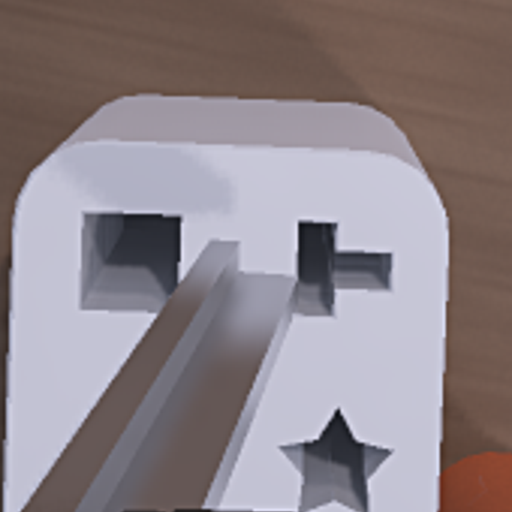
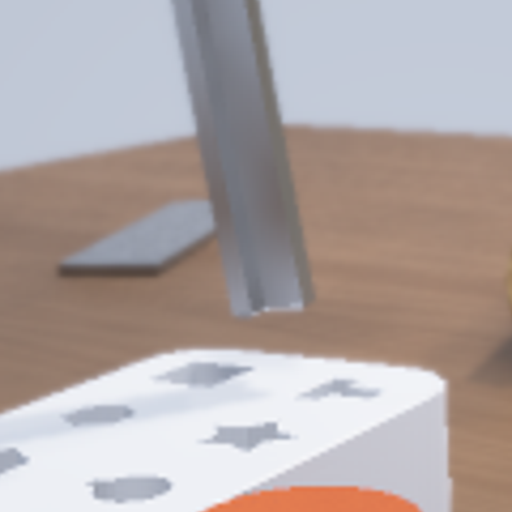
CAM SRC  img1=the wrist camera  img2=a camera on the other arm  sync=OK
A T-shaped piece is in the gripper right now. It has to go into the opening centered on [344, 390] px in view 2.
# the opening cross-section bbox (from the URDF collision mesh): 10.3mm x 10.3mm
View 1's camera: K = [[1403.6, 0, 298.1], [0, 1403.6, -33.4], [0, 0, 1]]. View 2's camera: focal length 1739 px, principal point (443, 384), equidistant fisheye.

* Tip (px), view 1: (254, 285)
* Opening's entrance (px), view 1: (343, 270)
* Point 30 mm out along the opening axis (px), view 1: (357, 353)
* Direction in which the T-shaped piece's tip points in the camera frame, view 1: [0.12, -0.07, 0.99]
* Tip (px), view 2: (281, 307)
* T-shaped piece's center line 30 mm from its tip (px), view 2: (238, 83)
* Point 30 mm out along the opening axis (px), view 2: (332, 160)
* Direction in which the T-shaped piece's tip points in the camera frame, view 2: [0.17, 0.96, 0.24]
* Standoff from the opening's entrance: 10.1 mm
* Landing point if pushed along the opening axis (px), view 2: (286, 382)
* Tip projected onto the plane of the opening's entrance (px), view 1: (256, 262)

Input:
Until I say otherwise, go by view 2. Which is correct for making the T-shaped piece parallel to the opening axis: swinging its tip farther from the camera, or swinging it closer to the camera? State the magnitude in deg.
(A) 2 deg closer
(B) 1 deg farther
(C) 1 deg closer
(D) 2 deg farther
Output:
D

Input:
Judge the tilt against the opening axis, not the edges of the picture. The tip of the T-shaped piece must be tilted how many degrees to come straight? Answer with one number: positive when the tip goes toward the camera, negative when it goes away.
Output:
-2°

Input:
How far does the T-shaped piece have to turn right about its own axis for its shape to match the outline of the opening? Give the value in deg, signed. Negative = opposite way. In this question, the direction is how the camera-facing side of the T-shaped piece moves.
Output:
0

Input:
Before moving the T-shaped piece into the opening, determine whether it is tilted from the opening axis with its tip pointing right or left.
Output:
Right

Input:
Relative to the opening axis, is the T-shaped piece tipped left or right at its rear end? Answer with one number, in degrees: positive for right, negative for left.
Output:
-7

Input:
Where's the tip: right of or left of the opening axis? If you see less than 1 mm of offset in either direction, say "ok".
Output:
Left

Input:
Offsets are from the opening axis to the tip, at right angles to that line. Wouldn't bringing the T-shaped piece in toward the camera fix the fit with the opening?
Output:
Yes

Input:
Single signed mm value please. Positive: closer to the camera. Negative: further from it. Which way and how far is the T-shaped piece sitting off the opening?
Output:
-5.9
